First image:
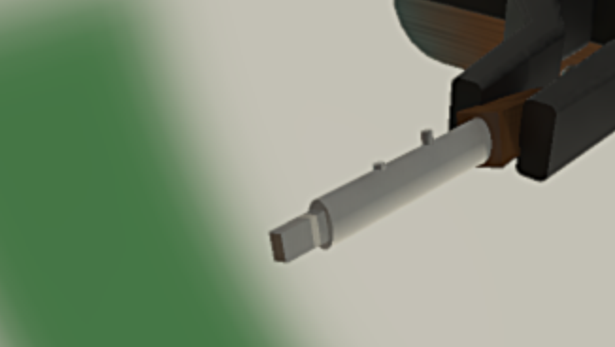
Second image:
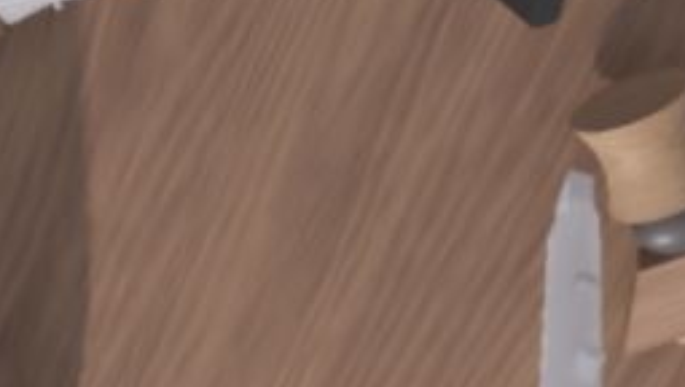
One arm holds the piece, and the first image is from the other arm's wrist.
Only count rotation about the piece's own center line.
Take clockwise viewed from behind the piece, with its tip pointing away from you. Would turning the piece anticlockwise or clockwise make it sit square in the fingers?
Anticlockwise
